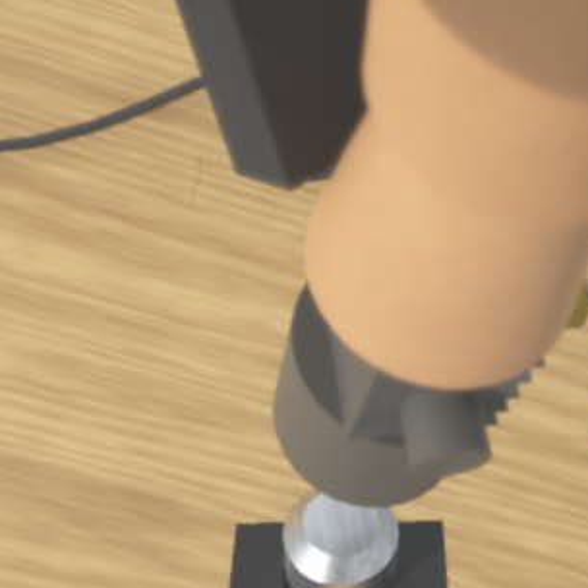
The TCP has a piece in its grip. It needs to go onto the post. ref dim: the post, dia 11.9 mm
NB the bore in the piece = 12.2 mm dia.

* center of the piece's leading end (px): [370, 413]
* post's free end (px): [340, 522]
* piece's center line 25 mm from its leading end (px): [430, 286]
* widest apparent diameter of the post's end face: 77 px
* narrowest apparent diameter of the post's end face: 68 px
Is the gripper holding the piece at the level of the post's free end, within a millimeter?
no
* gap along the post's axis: 18.0 mm
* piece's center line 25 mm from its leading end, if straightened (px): [378, 210]
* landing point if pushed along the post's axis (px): [366, 515]
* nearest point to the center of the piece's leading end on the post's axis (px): [341, 420]
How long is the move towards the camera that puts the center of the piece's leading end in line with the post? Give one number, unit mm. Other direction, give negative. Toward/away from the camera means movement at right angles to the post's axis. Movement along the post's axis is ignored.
0.8
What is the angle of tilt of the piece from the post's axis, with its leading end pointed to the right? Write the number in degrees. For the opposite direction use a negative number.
-8.4
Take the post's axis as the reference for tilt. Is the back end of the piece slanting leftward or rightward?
It slants rightward.
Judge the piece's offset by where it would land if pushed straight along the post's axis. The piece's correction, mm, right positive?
-2.5 mm
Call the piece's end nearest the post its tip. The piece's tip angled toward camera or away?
away
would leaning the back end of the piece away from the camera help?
yes
